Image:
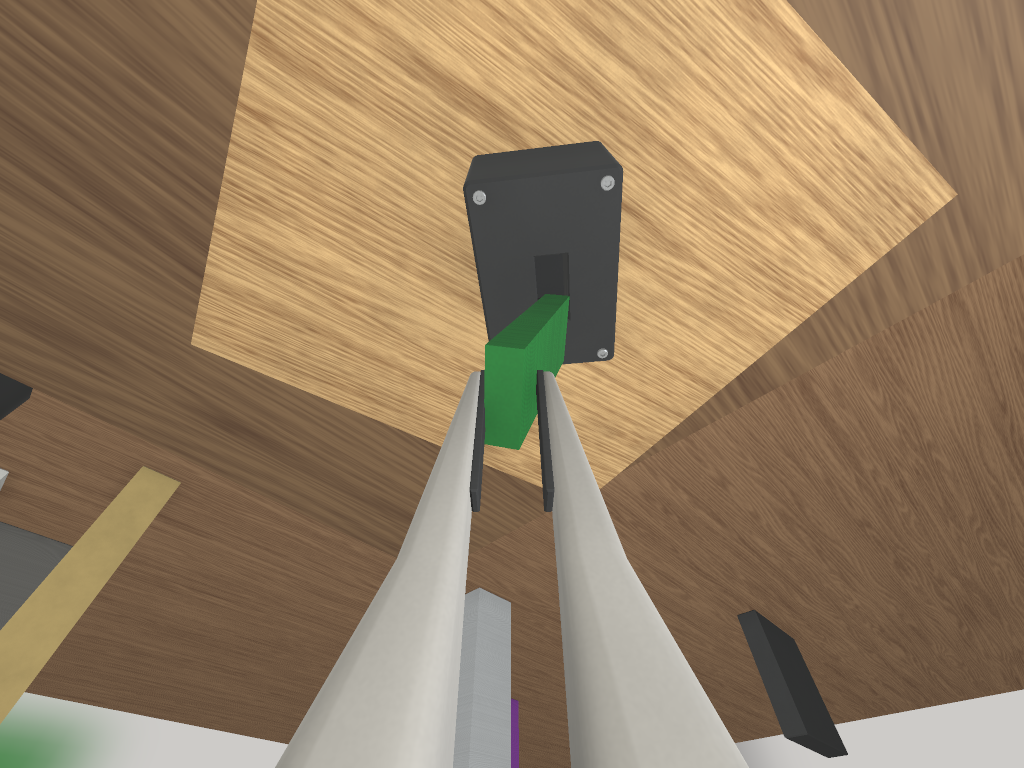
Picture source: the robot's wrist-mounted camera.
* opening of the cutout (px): (552, 290)
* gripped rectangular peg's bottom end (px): (554, 328)
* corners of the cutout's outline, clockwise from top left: (534, 257), (567, 254), (569, 319), (539, 322)
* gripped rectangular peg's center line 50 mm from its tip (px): (524, 369)
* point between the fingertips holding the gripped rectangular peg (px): (511, 380)
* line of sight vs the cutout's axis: 27 degrees
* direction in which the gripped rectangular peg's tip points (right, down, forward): [0.26, -0.35, 0.90]
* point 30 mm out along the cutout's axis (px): (558, 329)
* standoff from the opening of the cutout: 17.5 mm
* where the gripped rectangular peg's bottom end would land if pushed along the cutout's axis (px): (551, 305)
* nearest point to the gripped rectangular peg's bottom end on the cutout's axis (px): (556, 311)

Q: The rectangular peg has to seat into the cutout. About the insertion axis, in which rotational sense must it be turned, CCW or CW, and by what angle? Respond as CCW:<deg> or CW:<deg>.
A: CCW:6

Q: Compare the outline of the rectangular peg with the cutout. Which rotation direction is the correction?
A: Counterclockwise

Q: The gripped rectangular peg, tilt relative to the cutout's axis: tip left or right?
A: right

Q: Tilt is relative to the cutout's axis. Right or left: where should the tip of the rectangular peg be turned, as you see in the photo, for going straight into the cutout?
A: left

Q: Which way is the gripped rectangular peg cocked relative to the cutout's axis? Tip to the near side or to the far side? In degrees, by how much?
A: far side, 20 degrees

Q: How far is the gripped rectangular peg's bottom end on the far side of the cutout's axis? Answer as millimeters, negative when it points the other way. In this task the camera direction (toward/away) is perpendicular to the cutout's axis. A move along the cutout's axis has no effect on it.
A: 7.0

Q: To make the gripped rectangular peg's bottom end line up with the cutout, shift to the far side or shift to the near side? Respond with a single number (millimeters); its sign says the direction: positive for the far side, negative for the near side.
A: -7.0

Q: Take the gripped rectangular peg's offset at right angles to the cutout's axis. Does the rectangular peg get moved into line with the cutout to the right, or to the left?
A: right

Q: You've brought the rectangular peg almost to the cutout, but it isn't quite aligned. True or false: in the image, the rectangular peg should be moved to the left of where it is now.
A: False
